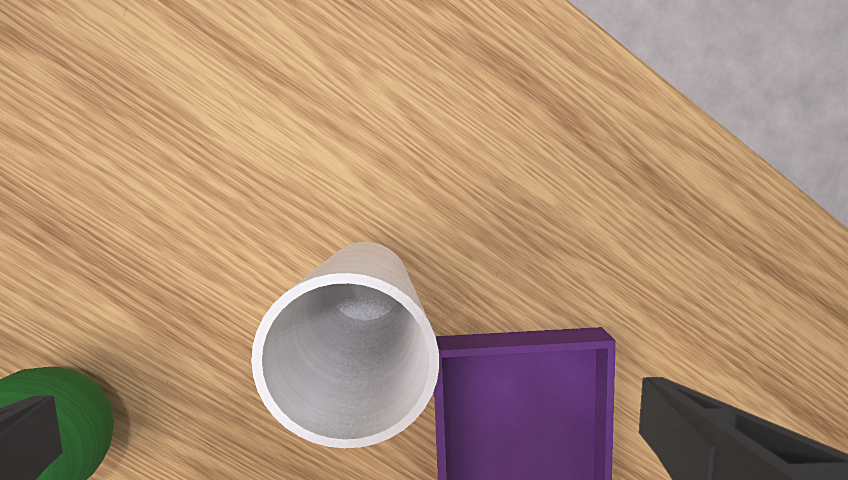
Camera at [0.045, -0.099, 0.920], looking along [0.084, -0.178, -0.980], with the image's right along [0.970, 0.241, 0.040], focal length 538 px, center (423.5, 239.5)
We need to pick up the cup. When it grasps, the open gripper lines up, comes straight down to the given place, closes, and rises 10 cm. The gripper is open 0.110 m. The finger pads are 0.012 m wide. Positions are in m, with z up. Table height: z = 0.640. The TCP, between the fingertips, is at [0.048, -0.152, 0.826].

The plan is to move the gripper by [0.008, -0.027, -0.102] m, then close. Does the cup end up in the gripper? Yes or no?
Yes

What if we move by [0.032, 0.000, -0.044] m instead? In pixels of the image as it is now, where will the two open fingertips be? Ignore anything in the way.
[282, 362] and [680, 350]

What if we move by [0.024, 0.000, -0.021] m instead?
[222, 396] and [696, 382]

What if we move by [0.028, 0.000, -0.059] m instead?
[278, 337] and [641, 328]

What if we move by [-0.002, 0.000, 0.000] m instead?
[49, 422] and [631, 403]
